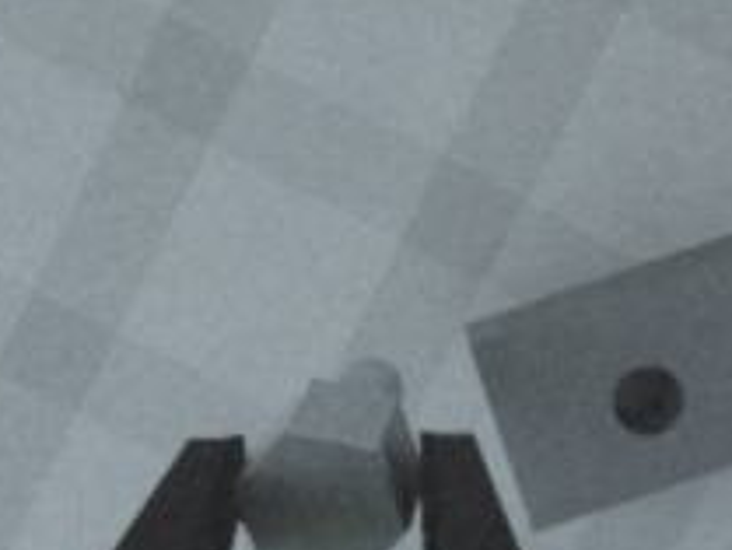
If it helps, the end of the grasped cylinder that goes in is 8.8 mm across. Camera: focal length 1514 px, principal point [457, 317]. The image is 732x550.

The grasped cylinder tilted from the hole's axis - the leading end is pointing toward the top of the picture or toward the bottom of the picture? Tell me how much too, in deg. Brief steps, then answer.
Leading end at [371, 388]
30 mm back along its center line: [335, 472]
If it were straight, that would be at [364, 438]
The difference has a component of 34.7 px toward the bottom of the picture
At about 8.74 px/mm, that's 34.7 / 8.74 = 4.0 mm
Its rear end leans asin(4.0 / 30) = 8° that way, so its leading end points toward the top of the picture
=> Up, 8 degrees
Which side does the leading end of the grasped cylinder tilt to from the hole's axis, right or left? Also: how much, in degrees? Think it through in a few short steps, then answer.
Leading end at [371, 388]
30 mm back along its center line: [335, 472]
If it were straight, that would be at [364, 438]
The difference has a component of 29.5 px left
At about 8.96 px/mm, that's 29.5 / 8.96 = 3.3 mm
Its rear end leans asin(3.3 / 30) = 6° that way, so its leading end points right
=> Right, 6 degrees
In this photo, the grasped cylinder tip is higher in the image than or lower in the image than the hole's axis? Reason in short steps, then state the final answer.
Leading end at [371, 388], hole at [648, 401]
Gap along the axis ≈ 3.6 mm
Pushed straight in, it lands at [371, 383]
Its miss has a component of 18.9 px toward the top of the picture
Scale that way ≈ 7.34 px/mm
Offset = 18.9 / 7.34 = 2.6 mm
=> Higher
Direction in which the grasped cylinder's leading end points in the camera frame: [0.08, -0.27, 0.96]
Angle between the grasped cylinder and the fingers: 8 degrees
